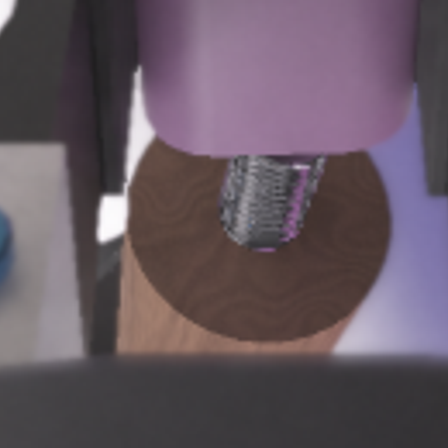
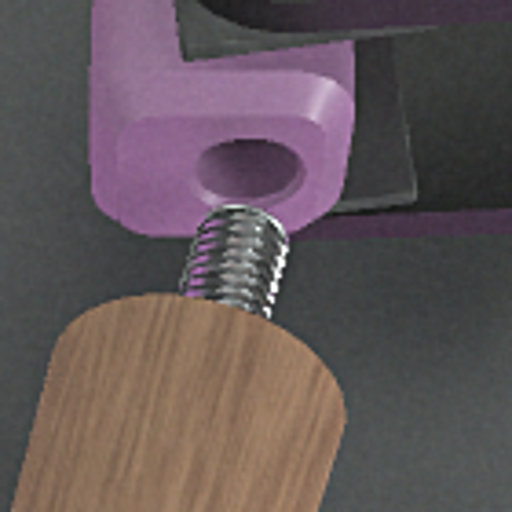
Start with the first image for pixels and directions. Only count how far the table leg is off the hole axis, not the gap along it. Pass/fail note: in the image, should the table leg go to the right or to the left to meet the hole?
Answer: To the left
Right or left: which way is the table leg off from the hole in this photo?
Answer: It's off to the right.
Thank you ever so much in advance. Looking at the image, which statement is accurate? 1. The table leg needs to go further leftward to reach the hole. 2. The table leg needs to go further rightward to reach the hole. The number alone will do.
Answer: 1
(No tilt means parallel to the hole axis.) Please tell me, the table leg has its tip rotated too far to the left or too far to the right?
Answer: Too far to the right.
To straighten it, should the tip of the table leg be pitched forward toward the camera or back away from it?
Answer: The tip should be pitched back away from the camera.
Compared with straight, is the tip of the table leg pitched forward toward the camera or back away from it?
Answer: The tip is pitched forward toward the camera.
